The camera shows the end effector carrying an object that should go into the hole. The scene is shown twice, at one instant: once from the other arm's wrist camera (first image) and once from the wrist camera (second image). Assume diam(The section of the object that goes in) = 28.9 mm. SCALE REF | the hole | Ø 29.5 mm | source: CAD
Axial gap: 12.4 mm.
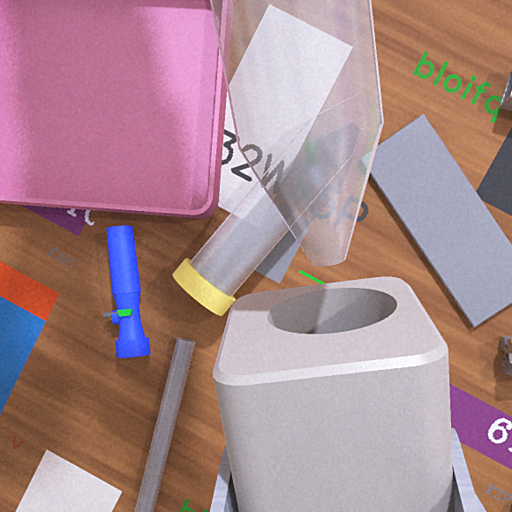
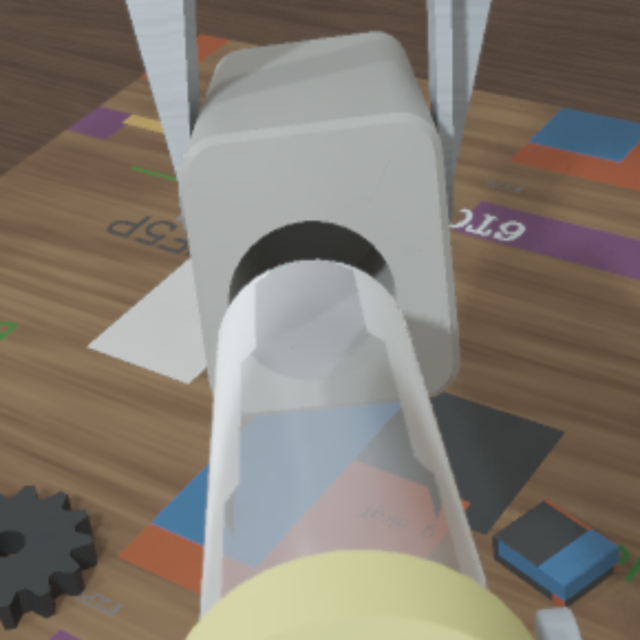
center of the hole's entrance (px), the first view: (331, 308)
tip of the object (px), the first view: (328, 261)
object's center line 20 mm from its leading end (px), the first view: (314, 165)
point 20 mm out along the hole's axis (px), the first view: (321, 221)
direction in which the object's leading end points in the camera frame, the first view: [0.17, 0.92, 0.35]
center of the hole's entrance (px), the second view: (312, 302)
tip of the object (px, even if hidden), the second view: (307, 299)
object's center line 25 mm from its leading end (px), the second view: (312, 350)
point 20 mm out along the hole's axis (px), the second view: (312, 340)
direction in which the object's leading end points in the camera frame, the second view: [0.04, -0.34, 0.94]
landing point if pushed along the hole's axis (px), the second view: (307, 277)
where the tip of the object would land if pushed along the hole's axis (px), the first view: (334, 315)

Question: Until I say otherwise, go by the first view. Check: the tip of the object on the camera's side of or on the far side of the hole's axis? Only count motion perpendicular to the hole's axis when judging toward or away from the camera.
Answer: camera's side

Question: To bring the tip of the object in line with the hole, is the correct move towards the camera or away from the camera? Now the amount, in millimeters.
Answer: 4.6 mm away

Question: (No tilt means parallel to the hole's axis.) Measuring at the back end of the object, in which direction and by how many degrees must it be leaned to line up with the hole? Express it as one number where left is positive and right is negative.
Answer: -2°

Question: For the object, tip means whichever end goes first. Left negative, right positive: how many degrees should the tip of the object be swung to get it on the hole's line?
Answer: -2°
